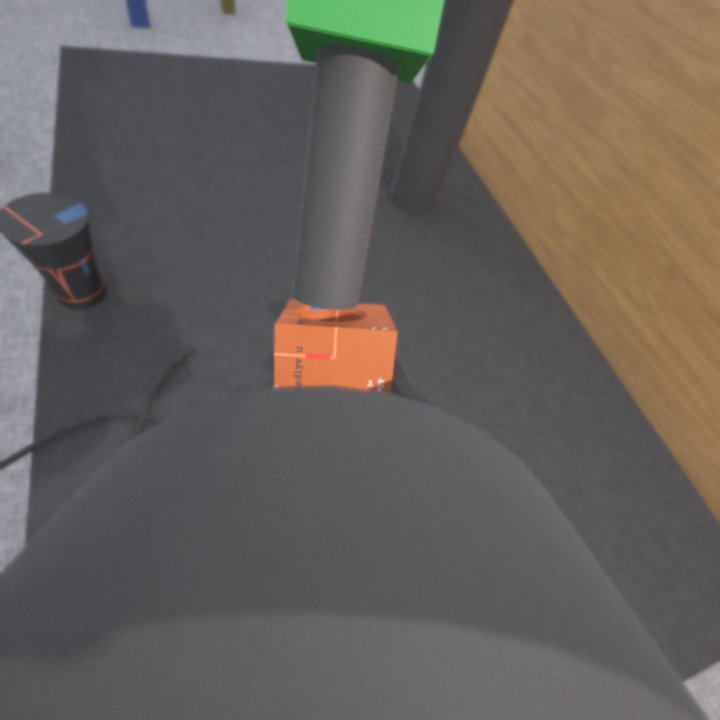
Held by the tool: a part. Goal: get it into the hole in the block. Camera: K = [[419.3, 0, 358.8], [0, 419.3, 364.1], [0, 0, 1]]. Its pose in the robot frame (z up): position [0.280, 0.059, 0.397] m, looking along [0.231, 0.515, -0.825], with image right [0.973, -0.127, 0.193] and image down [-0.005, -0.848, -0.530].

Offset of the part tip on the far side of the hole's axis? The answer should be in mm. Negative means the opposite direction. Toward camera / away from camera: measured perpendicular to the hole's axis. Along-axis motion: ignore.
-14.6
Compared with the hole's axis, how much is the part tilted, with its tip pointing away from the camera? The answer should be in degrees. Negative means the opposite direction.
5
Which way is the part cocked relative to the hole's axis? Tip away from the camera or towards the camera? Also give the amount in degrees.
Away, 5°
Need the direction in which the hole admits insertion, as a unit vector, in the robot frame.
[0.00, -0.61, -0.79]
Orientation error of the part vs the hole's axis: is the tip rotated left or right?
Left
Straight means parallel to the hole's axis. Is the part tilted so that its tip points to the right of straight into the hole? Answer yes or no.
no
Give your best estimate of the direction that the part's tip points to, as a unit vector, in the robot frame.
[-0.07, -0.53, -0.84]
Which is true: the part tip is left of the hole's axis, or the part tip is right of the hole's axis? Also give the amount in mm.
Left, 2.3 mm
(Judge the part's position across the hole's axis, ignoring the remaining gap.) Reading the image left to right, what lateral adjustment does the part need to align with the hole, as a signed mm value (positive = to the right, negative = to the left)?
+2.3 mm
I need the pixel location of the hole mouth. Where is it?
[331, 312]
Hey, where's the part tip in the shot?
[325, 298]
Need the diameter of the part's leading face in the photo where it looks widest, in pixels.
67 px
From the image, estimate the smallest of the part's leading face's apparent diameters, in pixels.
18 px
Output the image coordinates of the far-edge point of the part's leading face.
[326, 290]
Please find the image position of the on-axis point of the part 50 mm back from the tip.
[349, 124]
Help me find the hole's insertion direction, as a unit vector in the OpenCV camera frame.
[-0.07, 0.94, 0.33]
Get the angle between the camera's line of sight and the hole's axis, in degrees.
77°
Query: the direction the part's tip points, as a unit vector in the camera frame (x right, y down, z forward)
[-0.17, 0.90, 0.41]
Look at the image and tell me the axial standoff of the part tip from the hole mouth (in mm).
7.7 mm
